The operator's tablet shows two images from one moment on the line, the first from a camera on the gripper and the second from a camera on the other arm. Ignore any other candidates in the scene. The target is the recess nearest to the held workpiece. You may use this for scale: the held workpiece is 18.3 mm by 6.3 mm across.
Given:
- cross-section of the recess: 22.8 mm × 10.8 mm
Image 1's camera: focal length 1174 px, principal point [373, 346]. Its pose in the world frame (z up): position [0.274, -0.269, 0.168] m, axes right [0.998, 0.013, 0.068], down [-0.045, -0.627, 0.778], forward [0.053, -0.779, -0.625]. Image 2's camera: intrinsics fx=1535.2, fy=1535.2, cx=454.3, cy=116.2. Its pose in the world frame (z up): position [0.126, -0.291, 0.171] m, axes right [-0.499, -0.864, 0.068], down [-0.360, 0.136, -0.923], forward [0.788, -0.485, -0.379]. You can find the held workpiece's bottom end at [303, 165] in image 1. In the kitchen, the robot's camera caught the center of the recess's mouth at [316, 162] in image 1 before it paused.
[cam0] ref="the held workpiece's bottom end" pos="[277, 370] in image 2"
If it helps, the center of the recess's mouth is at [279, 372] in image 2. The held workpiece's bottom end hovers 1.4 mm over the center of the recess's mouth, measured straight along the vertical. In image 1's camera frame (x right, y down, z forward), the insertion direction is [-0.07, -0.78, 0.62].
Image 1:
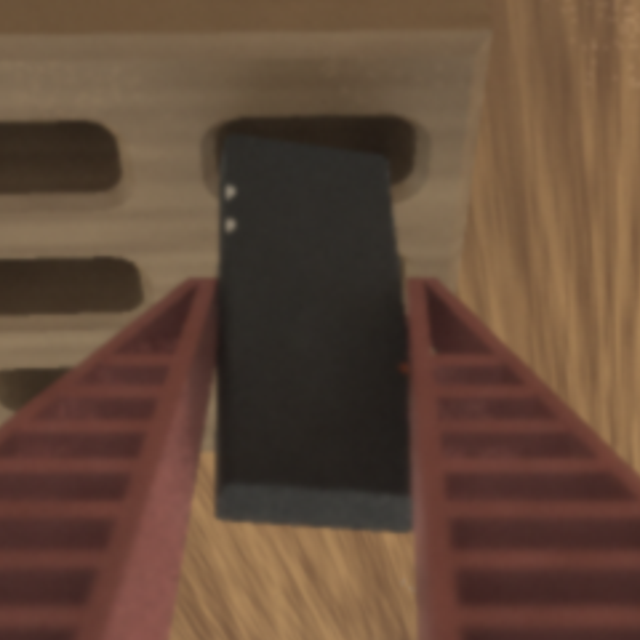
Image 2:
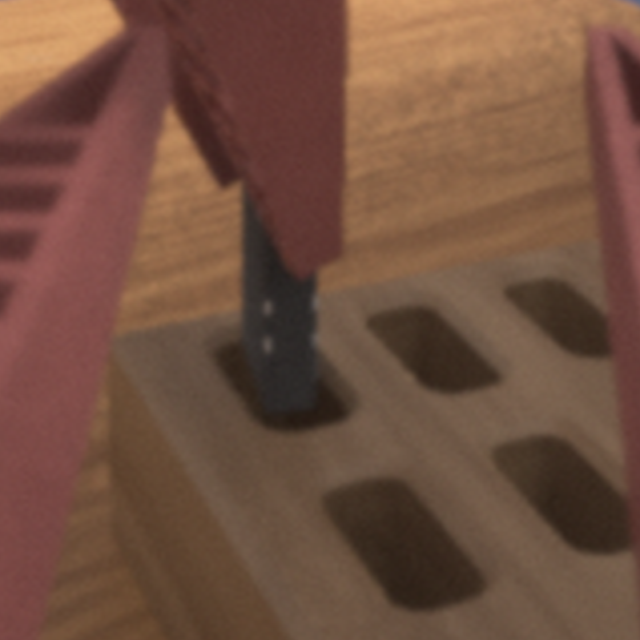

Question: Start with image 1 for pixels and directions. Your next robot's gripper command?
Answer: Roll the held workpiece 12° anticlockwise, as seen from its tail end. Then push it straight in.
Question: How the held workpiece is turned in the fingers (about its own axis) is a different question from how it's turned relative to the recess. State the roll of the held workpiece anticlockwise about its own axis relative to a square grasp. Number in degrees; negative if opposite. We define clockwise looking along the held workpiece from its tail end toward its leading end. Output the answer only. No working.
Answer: -14
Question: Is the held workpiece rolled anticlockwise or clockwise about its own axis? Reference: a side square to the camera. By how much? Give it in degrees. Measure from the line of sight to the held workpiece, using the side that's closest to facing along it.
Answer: Clockwise, 14°
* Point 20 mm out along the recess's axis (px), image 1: [323, 295]
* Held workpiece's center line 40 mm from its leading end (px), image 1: [319, 460]
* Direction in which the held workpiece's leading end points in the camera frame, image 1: [-0.07, -0.76, 0.64]
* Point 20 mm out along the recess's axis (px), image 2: [283, 228]
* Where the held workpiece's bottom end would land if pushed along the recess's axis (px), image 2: [277, 380]
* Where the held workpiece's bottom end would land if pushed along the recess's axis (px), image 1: [303, 156]
